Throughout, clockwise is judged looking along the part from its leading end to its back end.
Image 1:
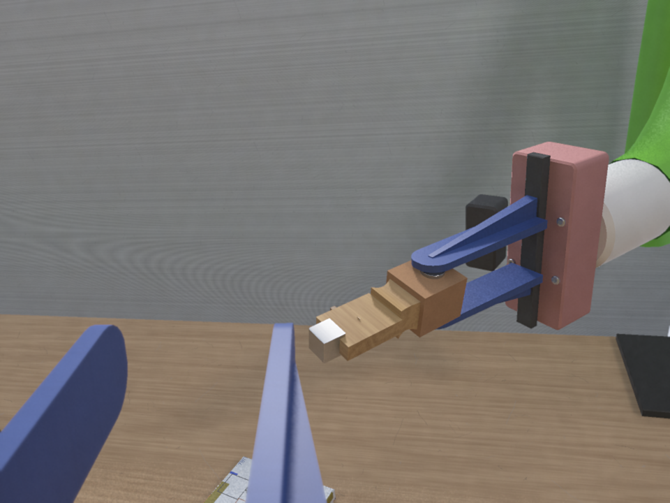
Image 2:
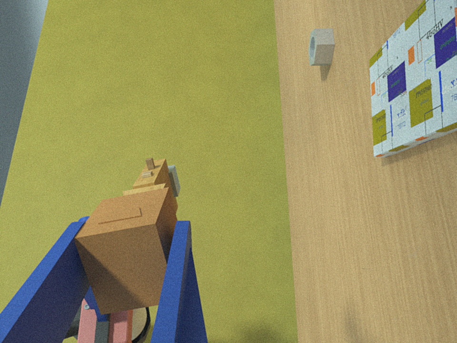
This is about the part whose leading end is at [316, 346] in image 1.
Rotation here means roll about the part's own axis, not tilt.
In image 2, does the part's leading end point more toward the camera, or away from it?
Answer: away
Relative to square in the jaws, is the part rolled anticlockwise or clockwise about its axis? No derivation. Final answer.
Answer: clockwise
